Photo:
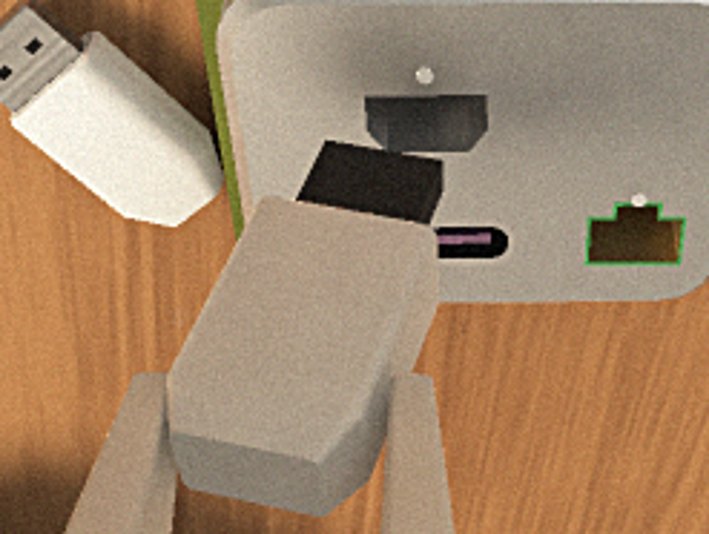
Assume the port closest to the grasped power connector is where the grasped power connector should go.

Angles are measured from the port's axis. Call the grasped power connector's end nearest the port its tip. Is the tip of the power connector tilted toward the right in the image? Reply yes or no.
yes

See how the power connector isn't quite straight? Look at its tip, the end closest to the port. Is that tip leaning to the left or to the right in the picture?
Right

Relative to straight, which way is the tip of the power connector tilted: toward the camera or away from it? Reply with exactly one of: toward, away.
toward

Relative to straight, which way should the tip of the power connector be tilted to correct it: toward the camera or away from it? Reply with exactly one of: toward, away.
away

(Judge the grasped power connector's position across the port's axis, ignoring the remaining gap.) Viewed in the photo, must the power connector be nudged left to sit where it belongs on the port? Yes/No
No

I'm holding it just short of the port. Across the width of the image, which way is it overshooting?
To the left.
